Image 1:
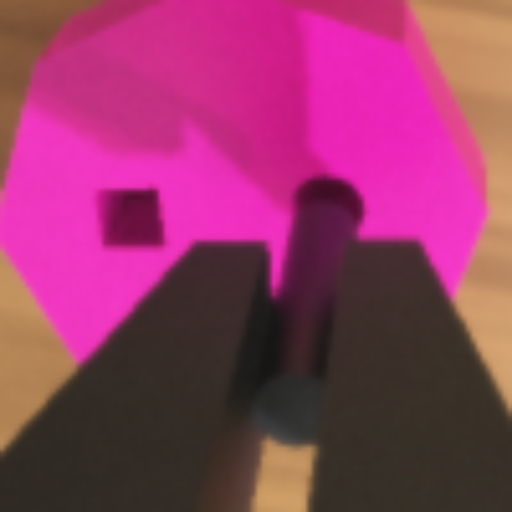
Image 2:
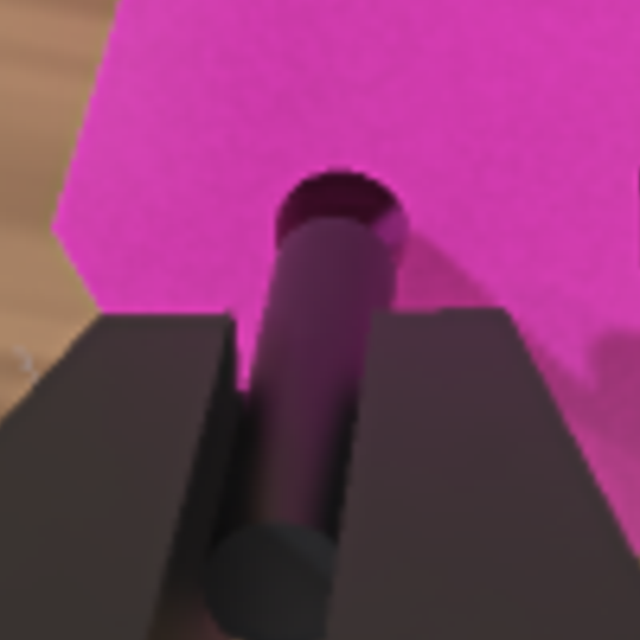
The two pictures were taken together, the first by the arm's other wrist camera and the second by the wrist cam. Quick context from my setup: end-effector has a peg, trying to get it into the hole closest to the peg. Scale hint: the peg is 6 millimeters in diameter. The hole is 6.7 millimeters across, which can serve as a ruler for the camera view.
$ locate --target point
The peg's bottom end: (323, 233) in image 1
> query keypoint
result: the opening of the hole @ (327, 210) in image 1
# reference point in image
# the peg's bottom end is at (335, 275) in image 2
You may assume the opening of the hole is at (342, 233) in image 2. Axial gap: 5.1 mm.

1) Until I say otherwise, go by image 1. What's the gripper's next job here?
It's lined up and straight, so guide it straight in.
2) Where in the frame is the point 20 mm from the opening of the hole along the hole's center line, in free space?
(310, 312)
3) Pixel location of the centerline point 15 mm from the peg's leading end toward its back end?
(311, 312)
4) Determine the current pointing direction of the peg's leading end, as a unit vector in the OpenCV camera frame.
[0.01, -0.46, 0.89]
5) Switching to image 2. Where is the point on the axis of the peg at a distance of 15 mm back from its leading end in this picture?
(310, 415)
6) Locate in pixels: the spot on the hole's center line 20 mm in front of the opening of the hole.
(311, 414)
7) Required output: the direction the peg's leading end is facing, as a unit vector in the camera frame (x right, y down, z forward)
[0.01, -0.46, 0.89]
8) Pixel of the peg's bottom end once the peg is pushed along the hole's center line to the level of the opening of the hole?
(342, 233)
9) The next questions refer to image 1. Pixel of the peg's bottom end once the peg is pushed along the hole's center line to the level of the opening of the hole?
(327, 210)
